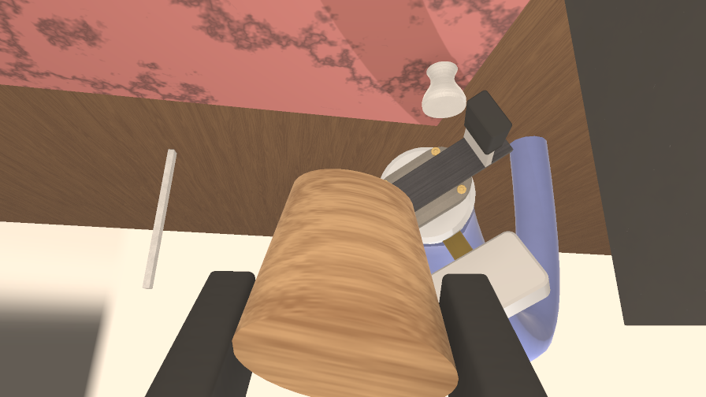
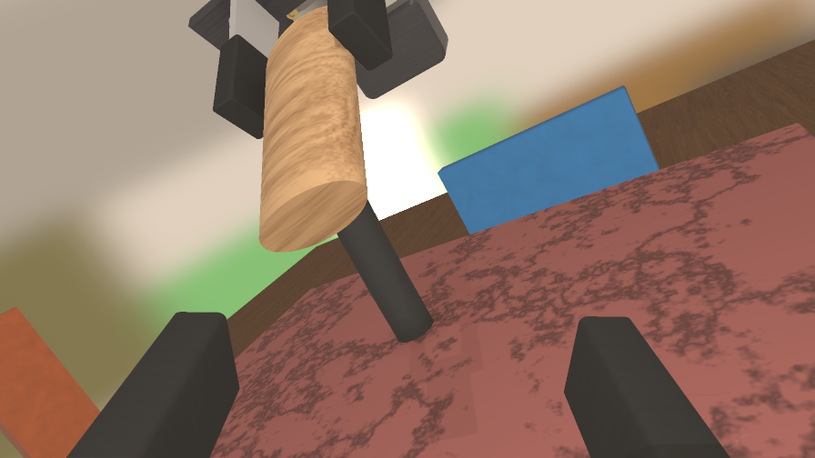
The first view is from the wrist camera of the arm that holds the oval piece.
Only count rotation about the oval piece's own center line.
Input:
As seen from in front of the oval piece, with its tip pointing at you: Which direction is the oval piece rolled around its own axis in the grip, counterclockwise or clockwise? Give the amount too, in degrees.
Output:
Counterclockwise, 13°
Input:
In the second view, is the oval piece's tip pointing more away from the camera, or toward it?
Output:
Toward
